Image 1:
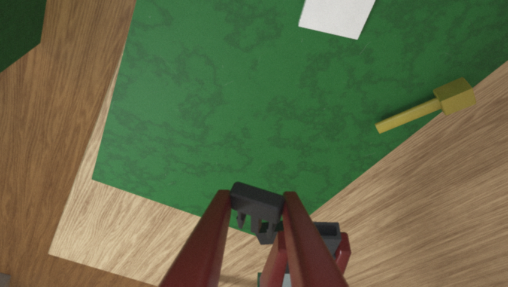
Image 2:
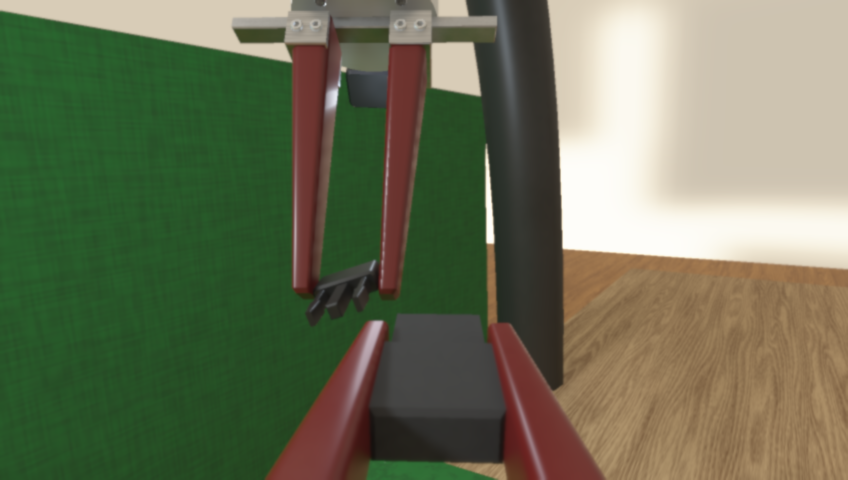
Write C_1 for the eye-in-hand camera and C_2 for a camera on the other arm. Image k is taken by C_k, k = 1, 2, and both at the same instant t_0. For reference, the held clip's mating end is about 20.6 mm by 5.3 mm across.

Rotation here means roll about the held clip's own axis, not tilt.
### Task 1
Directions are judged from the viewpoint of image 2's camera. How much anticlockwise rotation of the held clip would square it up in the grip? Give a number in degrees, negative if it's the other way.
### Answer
-19

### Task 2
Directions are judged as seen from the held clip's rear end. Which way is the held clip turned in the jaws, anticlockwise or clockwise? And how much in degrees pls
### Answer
19 deg clockwise

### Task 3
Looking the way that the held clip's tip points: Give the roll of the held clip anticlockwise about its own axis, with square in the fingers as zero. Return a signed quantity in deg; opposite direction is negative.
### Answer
-19
